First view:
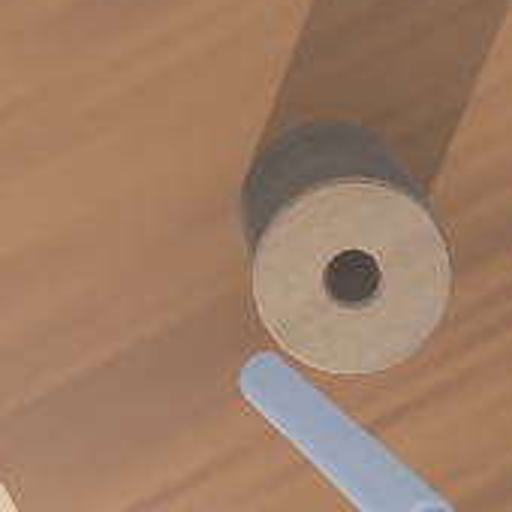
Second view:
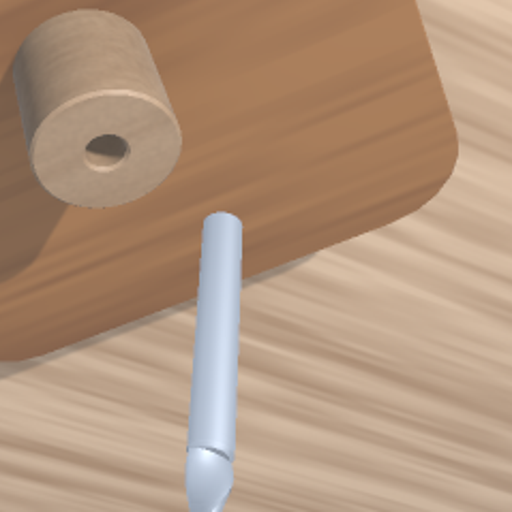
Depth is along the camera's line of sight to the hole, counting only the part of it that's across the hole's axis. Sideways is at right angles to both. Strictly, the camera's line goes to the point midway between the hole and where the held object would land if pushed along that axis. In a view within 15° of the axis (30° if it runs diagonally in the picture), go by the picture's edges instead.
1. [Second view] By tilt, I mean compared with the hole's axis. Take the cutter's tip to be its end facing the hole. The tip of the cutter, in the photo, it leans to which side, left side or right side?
right
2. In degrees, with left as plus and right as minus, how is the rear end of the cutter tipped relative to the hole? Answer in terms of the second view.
+18°
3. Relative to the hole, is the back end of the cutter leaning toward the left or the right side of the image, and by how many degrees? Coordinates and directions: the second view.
Toward the left side, 18 degrees
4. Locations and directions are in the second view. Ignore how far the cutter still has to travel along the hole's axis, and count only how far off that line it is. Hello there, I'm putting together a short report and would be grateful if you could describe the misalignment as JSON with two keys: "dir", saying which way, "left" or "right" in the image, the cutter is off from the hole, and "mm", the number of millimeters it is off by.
{"dir": "right", "mm": 8.8}
